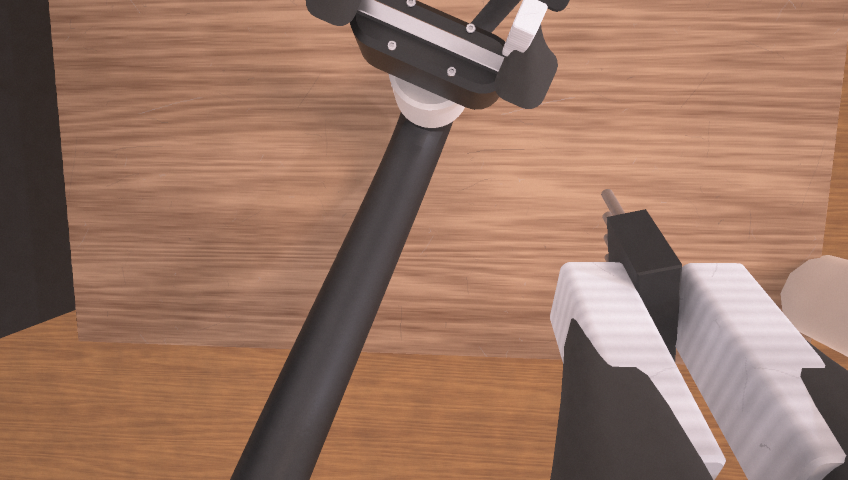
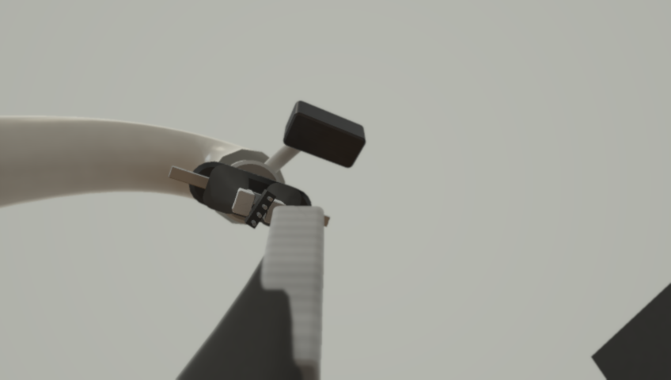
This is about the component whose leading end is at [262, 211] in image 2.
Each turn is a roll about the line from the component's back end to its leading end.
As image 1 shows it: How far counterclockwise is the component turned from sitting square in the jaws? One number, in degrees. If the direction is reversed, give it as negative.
+15

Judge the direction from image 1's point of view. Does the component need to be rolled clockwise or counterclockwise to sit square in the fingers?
Clockwise

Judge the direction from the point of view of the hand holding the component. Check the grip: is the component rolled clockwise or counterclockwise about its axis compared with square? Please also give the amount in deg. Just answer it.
15° counterclockwise
